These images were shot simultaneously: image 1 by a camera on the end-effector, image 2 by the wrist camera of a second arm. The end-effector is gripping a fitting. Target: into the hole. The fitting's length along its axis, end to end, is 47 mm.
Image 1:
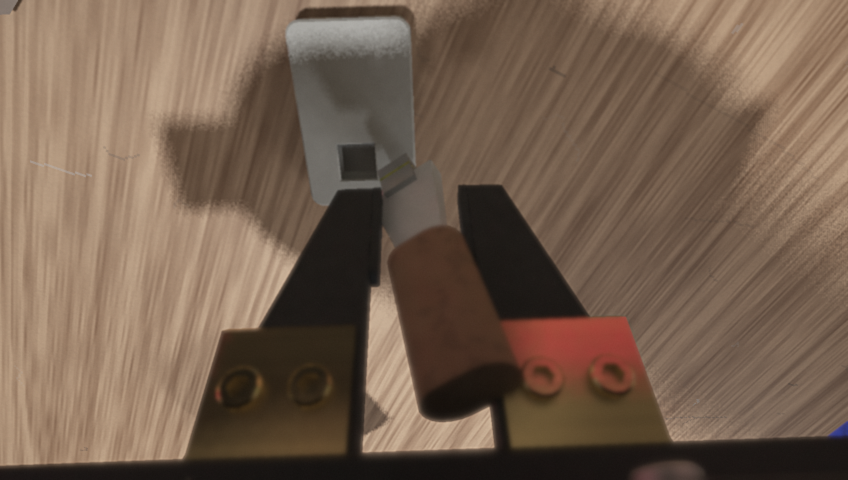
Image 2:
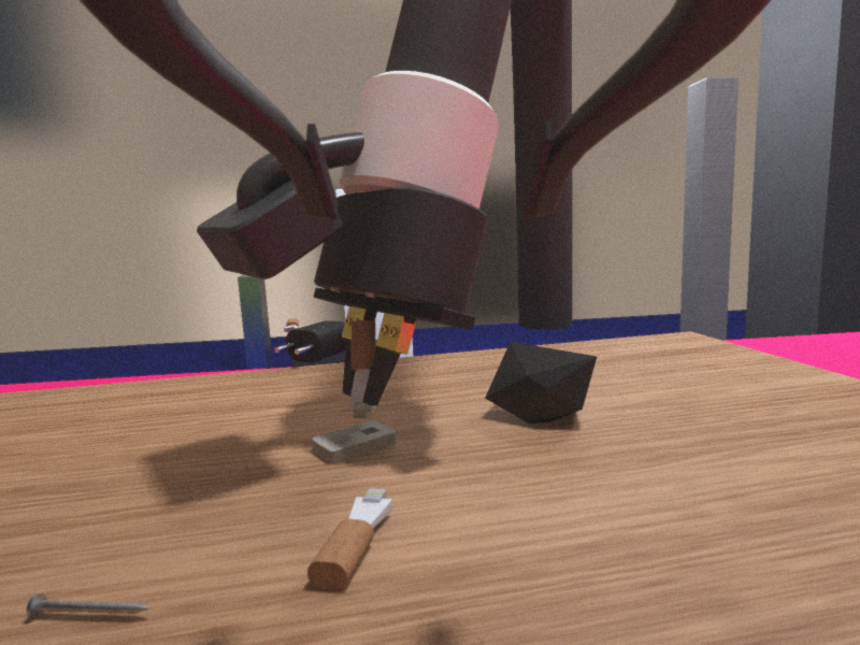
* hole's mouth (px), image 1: [357, 162]
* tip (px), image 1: [400, 172]
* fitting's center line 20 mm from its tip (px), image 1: [421, 239]
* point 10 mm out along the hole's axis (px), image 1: [351, 181]
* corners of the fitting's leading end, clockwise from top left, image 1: [377, 170], [405, 152], [422, 175], [395, 192]
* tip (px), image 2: [362, 418]
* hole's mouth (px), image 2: [369, 430]
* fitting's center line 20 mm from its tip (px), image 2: [362, 376]
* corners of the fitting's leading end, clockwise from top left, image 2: [353, 418], [360, 417], [371, 418], [364, 419]
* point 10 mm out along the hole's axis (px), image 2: [368, 410]
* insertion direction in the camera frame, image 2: [0.04, 0.98, 0.18]
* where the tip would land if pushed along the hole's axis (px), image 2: [362, 425]
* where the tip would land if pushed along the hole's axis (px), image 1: [400, 166]
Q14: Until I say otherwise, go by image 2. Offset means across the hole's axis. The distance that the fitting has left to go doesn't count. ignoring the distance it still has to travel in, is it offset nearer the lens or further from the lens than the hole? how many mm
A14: further from the lens, 7.9 mm
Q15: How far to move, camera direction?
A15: 7.9 mm toward the camera.
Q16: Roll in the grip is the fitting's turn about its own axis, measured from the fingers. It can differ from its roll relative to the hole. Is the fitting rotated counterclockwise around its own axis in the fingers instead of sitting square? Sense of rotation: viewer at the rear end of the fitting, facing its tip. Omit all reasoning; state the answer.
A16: yes
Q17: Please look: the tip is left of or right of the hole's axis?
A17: left
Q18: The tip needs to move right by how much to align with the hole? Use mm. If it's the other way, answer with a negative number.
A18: 3.0
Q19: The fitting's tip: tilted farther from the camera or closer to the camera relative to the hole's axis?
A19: closer
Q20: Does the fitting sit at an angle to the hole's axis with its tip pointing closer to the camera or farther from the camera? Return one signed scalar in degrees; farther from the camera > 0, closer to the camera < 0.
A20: -15
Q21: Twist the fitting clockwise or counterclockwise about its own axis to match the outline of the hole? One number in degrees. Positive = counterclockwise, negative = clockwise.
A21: -30
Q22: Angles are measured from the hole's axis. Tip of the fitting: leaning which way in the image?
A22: Left
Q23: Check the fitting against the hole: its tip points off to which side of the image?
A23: Left
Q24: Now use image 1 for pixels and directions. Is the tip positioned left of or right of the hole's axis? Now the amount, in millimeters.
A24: 8.4 mm right
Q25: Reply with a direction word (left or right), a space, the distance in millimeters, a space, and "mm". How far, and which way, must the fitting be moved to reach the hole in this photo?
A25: left 8.4 mm
